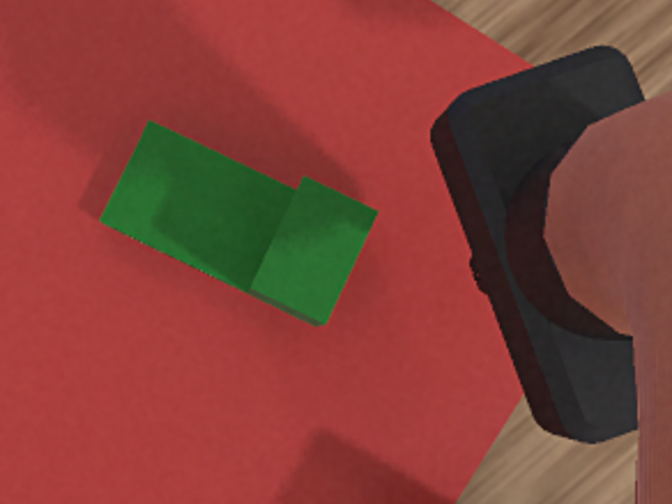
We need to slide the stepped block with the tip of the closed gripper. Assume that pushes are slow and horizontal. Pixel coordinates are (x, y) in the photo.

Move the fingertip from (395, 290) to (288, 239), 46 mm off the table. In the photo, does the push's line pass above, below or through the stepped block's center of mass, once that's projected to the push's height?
Through it

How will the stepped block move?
It slides along with almost no turn.
